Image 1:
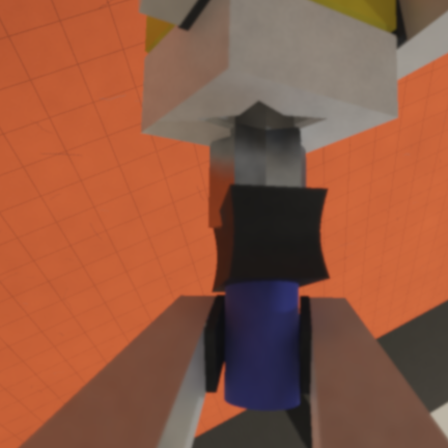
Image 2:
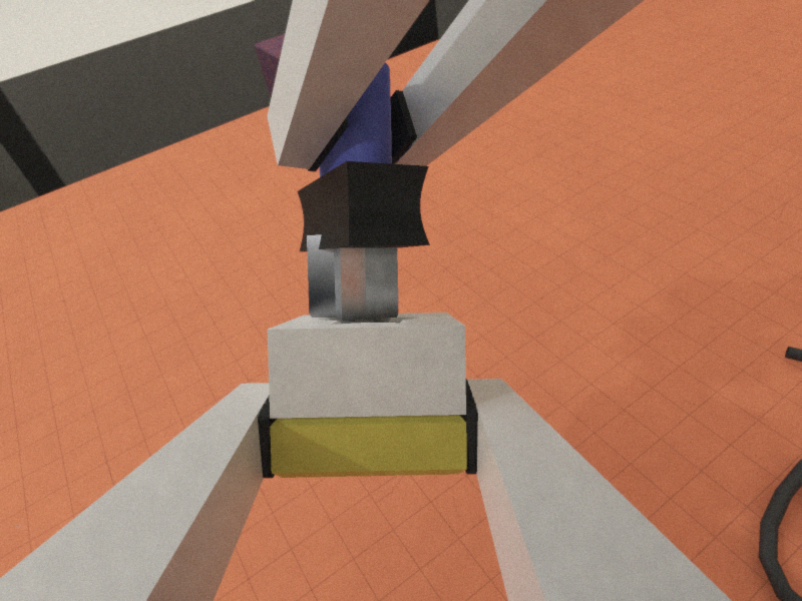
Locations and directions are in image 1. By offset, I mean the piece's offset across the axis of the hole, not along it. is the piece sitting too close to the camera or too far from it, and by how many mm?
too far from the camera, 6.9 mm
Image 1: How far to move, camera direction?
6.9 mm toward the camera.
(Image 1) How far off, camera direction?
6.9 mm too far from the camera.
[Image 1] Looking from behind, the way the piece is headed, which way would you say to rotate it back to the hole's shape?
Clockwise.
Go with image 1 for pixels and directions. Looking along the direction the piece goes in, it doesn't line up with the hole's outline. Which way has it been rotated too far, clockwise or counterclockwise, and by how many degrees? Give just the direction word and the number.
counterclockwise 23.1
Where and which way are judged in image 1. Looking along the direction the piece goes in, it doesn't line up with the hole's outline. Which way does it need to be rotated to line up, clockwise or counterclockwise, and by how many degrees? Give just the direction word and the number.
clockwise 23.1
